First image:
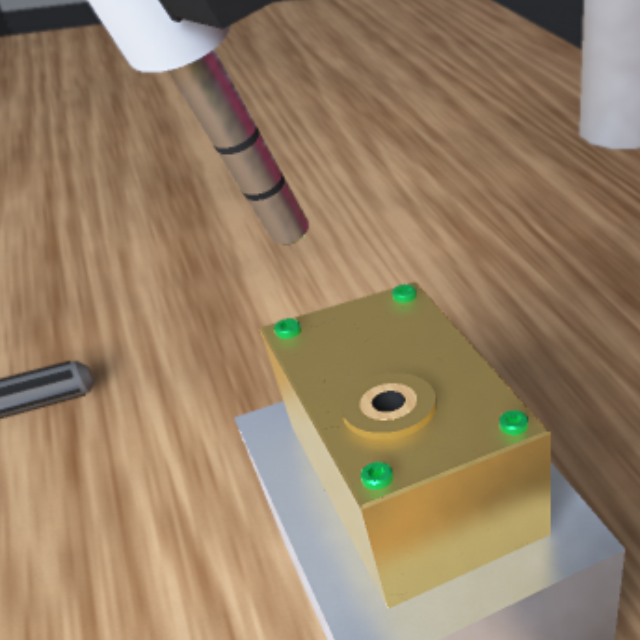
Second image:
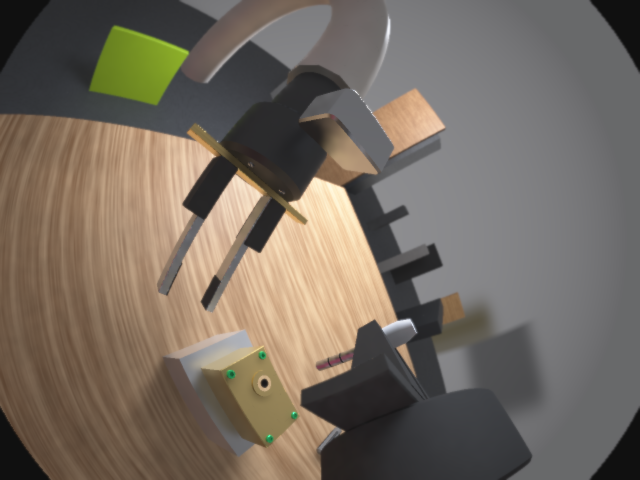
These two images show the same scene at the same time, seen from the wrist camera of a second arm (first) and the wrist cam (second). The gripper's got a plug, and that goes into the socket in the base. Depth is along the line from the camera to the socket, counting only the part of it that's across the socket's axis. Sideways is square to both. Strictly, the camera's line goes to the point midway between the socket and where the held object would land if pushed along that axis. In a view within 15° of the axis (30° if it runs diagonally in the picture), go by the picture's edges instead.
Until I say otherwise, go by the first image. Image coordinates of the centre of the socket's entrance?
(388, 401)

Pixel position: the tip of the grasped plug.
(292, 234)

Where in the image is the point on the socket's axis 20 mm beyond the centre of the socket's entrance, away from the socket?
(371, 319)

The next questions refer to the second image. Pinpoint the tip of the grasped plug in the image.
(317, 366)

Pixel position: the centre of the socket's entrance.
(264, 383)

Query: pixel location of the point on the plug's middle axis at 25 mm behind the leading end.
(354, 352)

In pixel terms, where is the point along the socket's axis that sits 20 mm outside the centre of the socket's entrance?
(283, 384)

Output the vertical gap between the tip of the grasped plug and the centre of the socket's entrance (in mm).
43

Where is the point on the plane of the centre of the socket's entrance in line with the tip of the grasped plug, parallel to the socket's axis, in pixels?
(271, 368)

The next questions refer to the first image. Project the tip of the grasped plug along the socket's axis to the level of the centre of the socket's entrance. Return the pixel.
(346, 437)

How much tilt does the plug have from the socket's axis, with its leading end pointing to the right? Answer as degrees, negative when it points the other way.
+13

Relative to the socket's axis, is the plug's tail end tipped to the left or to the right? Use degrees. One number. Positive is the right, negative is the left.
-13

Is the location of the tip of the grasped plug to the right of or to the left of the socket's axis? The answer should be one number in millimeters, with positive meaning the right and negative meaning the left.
-10

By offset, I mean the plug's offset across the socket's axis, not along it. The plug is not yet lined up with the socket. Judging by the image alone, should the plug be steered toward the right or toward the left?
Toward the right

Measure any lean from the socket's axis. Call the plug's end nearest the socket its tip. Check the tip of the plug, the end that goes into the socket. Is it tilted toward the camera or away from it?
Away from it

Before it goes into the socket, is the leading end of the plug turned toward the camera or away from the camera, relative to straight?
away

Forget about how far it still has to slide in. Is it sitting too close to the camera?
Yes

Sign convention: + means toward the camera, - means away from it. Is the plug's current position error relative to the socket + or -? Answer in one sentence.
The error is +.

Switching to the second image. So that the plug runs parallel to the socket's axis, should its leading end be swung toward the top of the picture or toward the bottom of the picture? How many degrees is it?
13° up

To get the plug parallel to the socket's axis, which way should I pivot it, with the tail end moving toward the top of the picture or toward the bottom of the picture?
Down
